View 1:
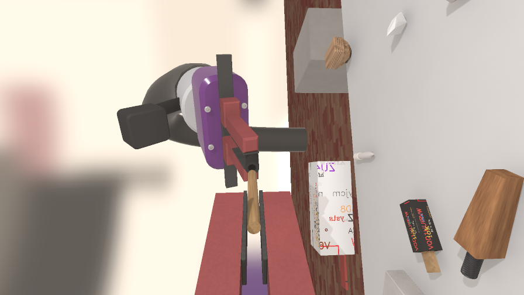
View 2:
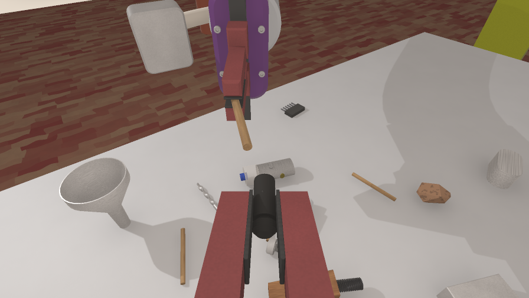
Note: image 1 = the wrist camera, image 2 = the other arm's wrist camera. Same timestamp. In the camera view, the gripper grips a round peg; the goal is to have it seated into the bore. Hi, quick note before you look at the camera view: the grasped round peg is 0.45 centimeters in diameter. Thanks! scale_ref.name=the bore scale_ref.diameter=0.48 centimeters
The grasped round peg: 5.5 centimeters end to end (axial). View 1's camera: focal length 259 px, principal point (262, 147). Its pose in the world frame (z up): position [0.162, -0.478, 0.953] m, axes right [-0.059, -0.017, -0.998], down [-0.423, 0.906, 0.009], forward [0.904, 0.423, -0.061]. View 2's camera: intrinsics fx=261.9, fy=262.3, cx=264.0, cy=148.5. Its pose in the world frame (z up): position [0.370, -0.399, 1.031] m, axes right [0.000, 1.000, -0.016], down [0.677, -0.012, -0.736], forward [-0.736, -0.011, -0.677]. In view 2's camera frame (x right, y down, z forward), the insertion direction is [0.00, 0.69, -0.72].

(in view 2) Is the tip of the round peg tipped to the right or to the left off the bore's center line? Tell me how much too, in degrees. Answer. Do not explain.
right, 13°
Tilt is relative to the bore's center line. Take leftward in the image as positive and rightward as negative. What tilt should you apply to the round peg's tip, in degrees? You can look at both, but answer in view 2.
13°
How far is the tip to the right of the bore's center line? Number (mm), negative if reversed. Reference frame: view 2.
-8
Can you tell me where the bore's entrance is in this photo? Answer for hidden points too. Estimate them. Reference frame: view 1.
(252, 168)
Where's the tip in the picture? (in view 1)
(252, 174)
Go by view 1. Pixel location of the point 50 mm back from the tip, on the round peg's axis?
(253, 219)
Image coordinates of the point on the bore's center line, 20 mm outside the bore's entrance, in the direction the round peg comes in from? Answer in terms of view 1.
(252, 186)
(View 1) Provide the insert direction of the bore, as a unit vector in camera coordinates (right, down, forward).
[-0.04, -0.42, 0.91]
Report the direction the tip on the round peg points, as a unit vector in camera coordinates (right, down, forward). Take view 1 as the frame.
[-0.05, -0.21, 0.98]
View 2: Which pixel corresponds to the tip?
(247, 147)
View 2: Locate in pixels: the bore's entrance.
(264, 180)
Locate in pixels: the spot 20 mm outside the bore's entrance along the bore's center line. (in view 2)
(264, 146)
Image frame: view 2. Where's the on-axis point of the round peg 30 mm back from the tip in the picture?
(237, 110)
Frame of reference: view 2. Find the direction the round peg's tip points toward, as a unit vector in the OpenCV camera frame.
[0.23, 0.67, -0.71]
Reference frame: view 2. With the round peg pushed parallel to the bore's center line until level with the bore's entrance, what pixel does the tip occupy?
(245, 180)
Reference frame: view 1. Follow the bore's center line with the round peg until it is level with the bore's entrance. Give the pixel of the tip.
(252, 156)
